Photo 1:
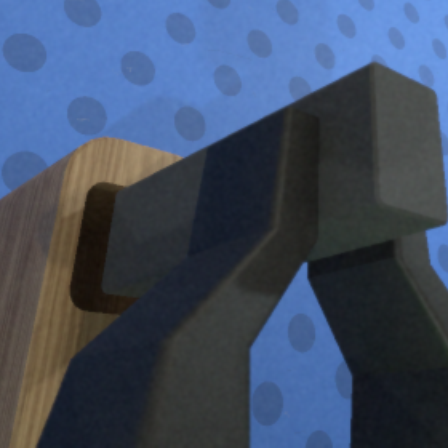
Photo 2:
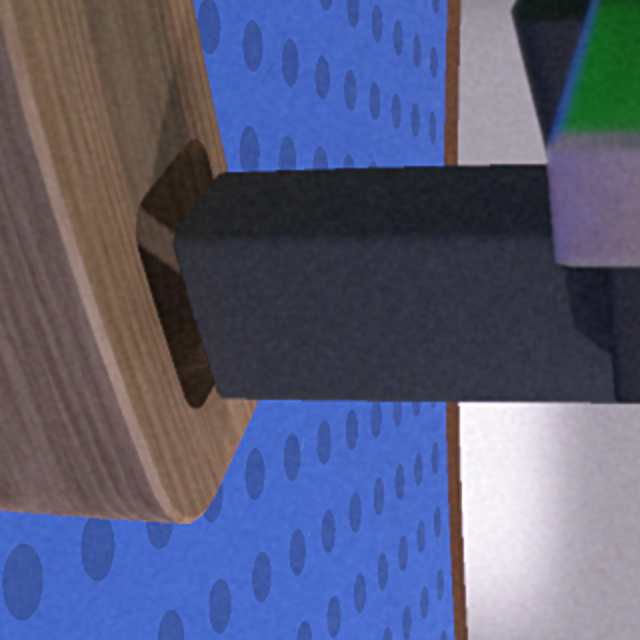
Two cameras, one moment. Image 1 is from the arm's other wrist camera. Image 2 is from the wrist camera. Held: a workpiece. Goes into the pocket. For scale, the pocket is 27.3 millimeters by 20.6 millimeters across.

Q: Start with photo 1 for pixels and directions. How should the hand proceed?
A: It's lined up and straight, so push it straight in.

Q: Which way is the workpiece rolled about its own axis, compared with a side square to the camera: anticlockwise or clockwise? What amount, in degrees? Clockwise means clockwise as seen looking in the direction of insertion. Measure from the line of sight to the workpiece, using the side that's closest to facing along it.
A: Clockwise, 28 degrees
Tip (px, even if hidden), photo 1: x=140, y=245
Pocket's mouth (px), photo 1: x=123, y=248
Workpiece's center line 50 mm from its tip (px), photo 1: x=287, y=188
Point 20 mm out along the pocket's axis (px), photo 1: x=171, y=229
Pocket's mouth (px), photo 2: x=194, y=274
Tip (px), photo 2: x=217, y=285
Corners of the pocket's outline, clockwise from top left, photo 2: x=201, y=125, x=249, y=320, x=193, y=424, x=128, y=216
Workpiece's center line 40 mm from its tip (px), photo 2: x=566, y=283
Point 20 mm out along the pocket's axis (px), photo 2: x=357, y=272
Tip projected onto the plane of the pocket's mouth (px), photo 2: x=189, y=286
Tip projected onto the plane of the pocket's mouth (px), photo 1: x=132, y=248

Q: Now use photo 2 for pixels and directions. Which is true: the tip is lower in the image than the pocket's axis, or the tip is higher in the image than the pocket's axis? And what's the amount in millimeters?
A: Lower, 1 mm

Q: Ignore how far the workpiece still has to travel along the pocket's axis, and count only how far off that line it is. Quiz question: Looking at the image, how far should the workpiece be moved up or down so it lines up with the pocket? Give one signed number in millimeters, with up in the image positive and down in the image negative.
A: +1 mm
